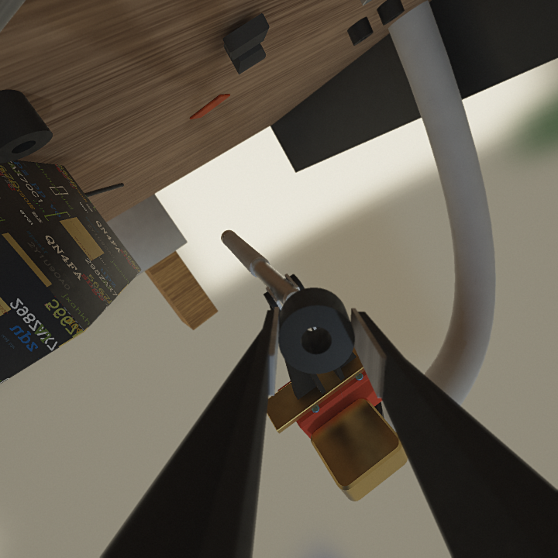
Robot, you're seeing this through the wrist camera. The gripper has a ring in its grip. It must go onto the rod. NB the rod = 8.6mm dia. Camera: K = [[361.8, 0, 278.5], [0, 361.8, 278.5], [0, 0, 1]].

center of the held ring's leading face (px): (313, 318)
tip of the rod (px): (293, 299)
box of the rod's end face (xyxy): [285, 291, 301, 307]
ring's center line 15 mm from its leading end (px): (316, 339)
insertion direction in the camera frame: [-0.32, -0.29, 0.90]
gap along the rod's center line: 20.7 mm
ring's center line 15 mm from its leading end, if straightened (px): (333, 338)
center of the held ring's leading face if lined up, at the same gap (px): (316, 321)
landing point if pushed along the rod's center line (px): (291, 297)
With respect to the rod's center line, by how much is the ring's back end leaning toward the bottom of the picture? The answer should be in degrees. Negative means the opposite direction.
0
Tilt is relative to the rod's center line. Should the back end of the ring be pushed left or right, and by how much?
Right, 20°
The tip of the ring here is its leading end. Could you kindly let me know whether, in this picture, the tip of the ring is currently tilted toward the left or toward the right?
The tip is tilted toward the right.
